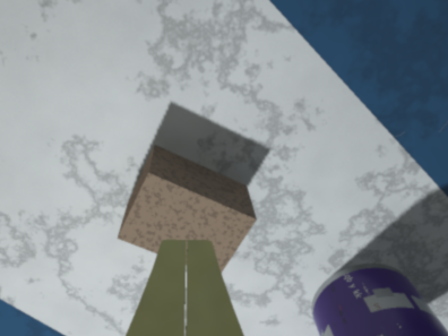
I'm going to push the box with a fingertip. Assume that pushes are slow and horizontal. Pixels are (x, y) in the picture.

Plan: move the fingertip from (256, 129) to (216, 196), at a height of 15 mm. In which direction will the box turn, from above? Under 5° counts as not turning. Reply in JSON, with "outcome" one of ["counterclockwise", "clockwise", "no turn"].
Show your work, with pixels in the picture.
In the picture, it goes mostly down.
The center of mass is at (186, 210).
The push's line passes right of the center of mass.
Pushing down, right of the center of mass, turns it clockwise.
Answer: {"outcome": "clockwise"}
